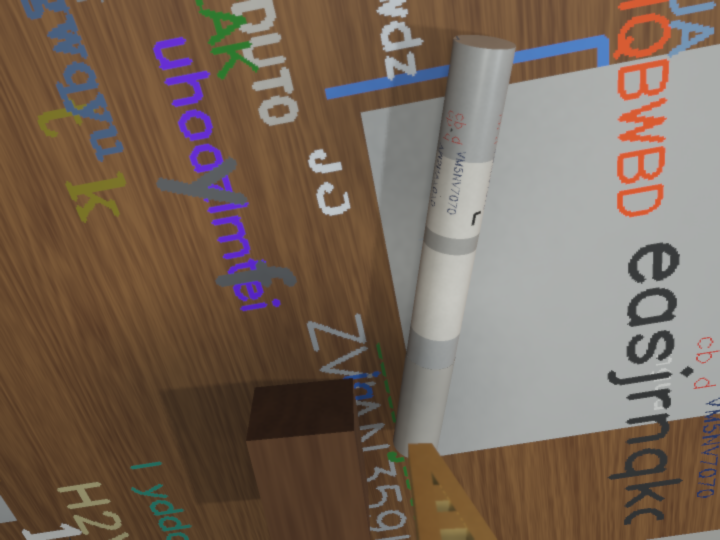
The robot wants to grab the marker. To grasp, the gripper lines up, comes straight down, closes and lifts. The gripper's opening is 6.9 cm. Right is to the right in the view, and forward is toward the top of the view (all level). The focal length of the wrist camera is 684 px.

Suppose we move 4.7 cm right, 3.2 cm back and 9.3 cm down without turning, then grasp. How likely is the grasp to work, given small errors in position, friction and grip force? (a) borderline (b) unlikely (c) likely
a

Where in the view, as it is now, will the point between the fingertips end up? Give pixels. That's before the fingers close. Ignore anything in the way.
(419, 309)

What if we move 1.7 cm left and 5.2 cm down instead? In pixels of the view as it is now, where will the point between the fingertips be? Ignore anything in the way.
(167, 295)

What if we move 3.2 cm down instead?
(229, 345)
